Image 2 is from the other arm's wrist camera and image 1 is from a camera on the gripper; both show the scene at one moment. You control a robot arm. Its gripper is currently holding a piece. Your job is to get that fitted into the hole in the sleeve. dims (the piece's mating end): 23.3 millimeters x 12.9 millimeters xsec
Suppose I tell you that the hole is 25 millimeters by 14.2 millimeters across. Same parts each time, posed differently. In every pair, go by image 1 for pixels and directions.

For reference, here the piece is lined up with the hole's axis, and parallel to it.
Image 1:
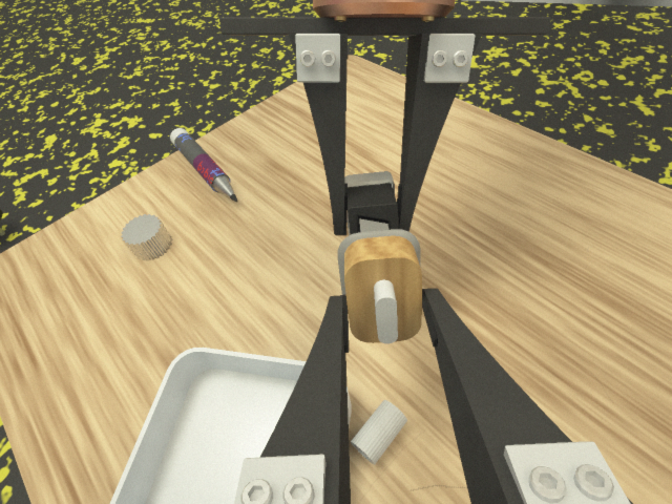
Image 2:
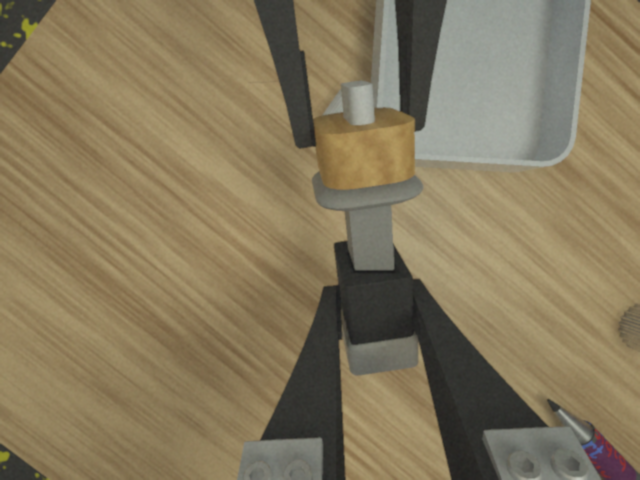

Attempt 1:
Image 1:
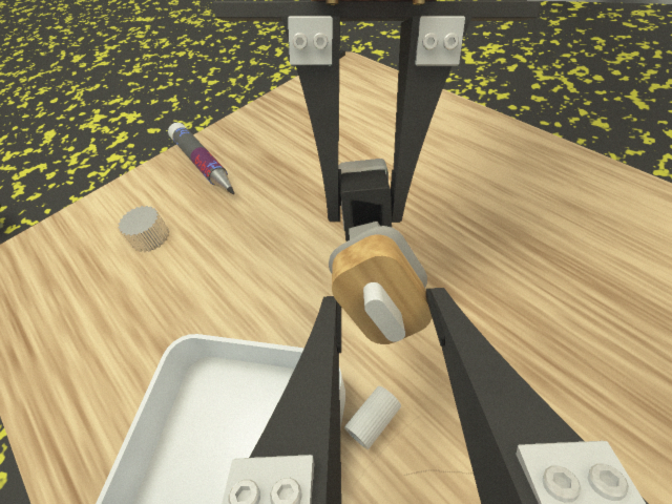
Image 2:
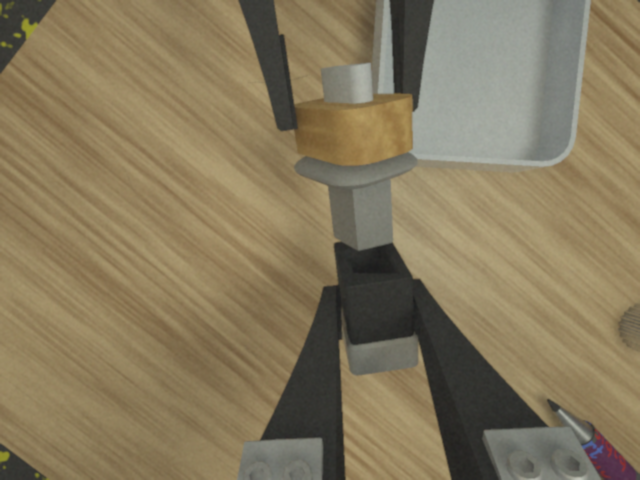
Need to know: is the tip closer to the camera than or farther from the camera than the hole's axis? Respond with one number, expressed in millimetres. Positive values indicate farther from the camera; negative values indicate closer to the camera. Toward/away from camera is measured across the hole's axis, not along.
+6
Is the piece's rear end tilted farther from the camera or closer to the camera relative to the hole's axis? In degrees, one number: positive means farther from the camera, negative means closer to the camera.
0
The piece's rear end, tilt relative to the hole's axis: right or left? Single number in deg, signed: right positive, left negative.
0
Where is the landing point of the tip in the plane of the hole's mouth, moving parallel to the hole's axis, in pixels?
(372, 234)
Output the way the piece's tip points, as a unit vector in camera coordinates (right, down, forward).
[0.02, -0.52, 0.85]

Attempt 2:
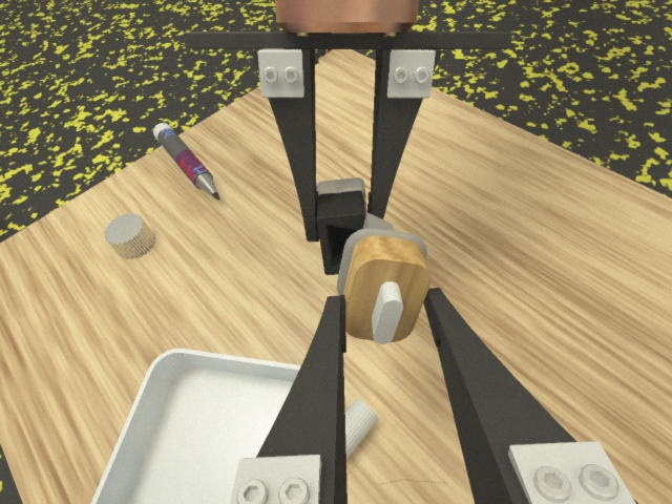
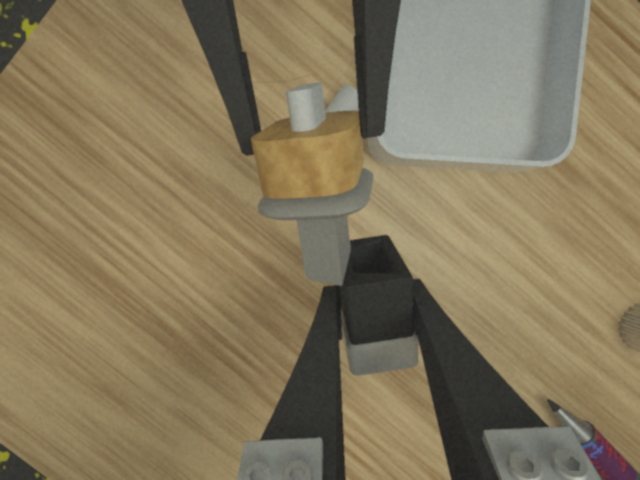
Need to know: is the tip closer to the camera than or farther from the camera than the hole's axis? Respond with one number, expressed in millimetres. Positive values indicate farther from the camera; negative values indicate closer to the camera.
-6
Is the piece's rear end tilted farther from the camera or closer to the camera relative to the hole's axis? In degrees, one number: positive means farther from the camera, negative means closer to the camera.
0
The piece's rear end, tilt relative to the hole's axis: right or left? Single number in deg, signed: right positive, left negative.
0
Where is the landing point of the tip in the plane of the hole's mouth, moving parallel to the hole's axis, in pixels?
(374, 232)
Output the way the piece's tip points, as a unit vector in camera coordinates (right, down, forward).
[0.01, -0.57, 0.82]

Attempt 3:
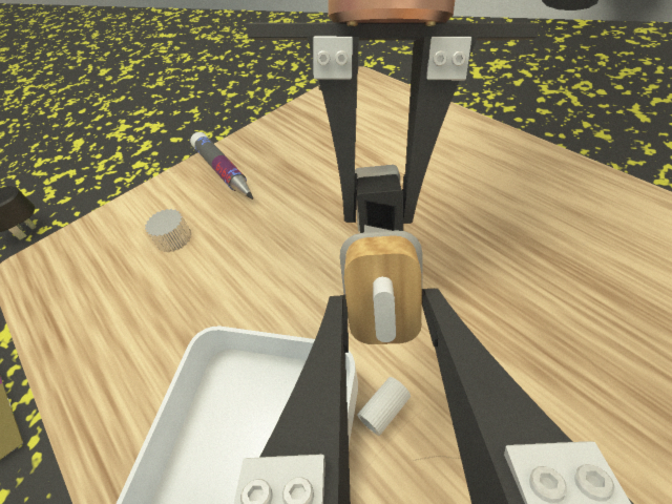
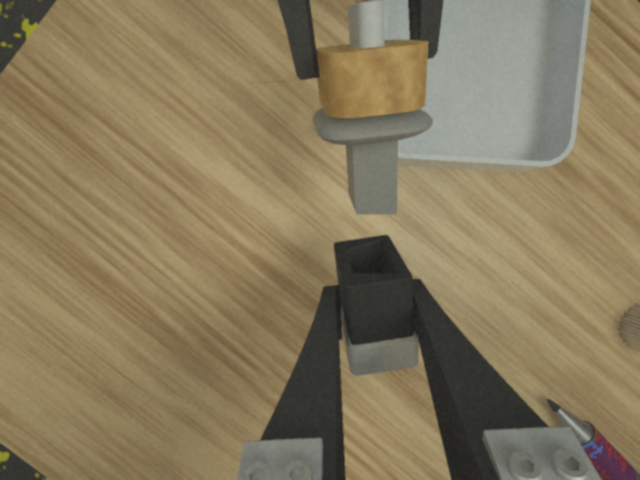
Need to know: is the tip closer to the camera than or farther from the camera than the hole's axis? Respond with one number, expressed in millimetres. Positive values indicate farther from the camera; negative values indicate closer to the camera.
+2
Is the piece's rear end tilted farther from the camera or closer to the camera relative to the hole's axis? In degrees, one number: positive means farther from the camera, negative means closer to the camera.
-3
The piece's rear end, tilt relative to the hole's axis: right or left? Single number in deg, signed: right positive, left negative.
-1
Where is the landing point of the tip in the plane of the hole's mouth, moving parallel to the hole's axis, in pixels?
(377, 227)
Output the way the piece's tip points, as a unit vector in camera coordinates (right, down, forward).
[0.08, -0.45, 0.89]

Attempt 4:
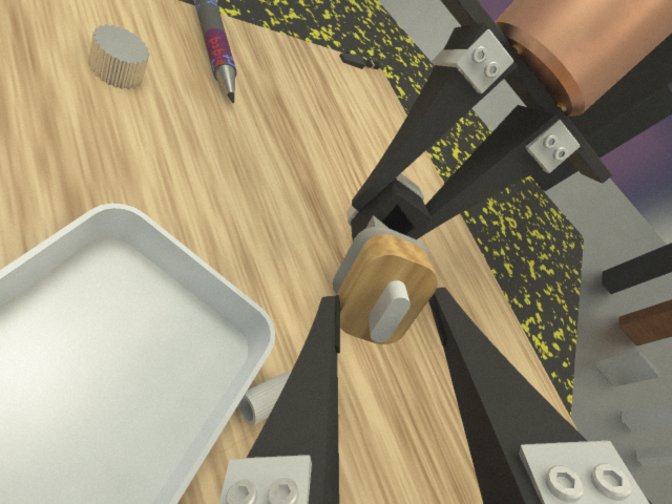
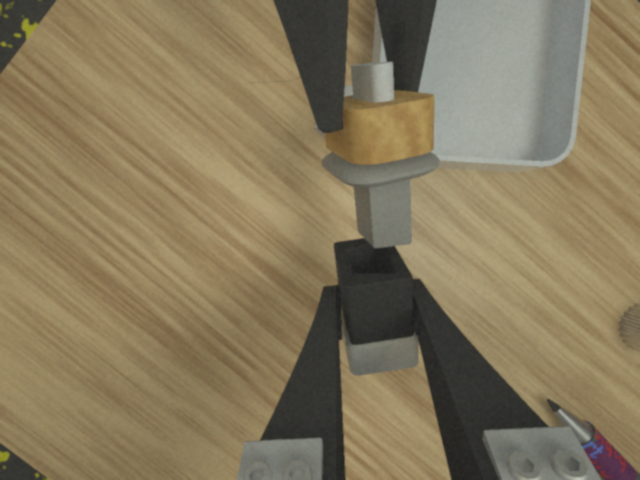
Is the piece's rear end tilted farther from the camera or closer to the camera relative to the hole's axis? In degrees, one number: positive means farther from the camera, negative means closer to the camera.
0
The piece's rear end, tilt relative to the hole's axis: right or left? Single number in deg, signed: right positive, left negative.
0
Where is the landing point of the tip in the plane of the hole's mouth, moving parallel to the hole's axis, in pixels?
(372, 235)
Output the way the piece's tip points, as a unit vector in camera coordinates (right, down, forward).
[0.00, -0.51, 0.86]
